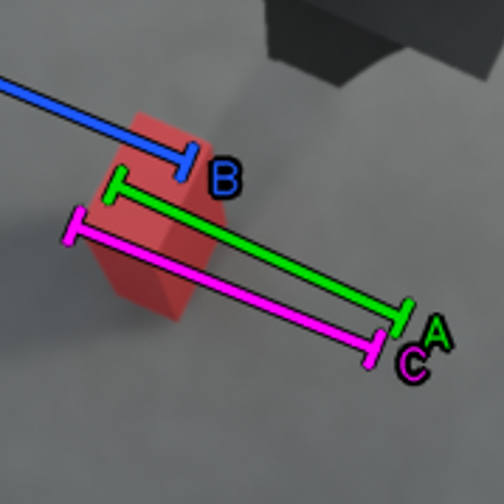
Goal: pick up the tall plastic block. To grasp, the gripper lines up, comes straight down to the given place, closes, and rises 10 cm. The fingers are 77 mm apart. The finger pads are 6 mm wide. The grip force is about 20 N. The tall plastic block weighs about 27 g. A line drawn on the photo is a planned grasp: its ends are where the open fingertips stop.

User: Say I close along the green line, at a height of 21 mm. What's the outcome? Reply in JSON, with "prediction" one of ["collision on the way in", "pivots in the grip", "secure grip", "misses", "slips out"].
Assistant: {"prediction": "secure grip"}
